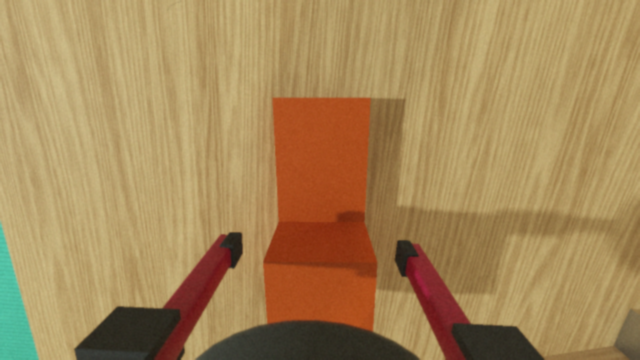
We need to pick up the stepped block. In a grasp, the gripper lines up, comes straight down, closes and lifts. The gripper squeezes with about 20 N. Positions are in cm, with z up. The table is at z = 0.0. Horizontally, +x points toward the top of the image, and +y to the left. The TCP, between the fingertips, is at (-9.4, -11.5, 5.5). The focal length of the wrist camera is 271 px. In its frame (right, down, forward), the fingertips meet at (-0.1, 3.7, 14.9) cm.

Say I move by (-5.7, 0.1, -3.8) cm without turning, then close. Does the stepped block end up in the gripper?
Yes

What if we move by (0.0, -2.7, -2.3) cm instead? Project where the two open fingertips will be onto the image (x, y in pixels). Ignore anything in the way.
(295, 225) and (429, 231)

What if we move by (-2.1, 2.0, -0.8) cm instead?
(216, 267) and (355, 273)

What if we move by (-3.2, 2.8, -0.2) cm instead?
(200, 288) and (341, 295)
